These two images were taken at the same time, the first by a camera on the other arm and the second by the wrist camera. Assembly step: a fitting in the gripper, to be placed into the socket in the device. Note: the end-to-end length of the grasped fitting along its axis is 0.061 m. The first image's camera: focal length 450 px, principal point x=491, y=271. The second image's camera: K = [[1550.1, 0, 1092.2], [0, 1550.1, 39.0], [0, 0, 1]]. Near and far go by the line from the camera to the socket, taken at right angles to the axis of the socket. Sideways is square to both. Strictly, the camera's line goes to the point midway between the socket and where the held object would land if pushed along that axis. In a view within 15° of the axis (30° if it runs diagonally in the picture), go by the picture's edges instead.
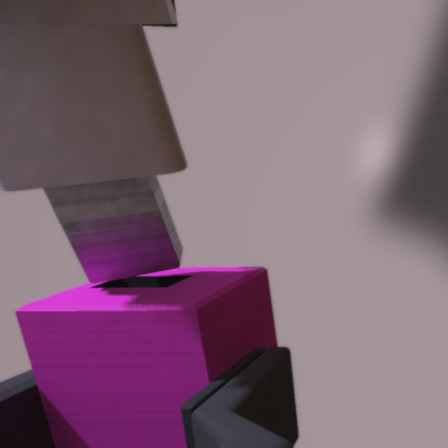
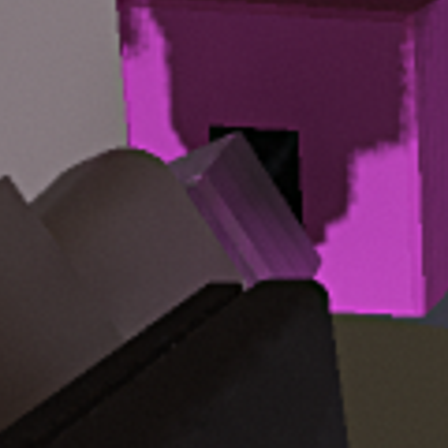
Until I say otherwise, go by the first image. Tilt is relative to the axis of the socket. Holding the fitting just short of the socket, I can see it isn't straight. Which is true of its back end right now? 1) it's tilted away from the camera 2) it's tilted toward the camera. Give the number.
2

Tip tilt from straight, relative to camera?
11° away from the camera.

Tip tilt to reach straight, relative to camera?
11° toward the camera.

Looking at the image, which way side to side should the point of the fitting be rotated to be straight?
Left

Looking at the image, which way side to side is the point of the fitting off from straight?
Right

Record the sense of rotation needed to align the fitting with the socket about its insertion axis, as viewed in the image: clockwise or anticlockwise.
clockwise
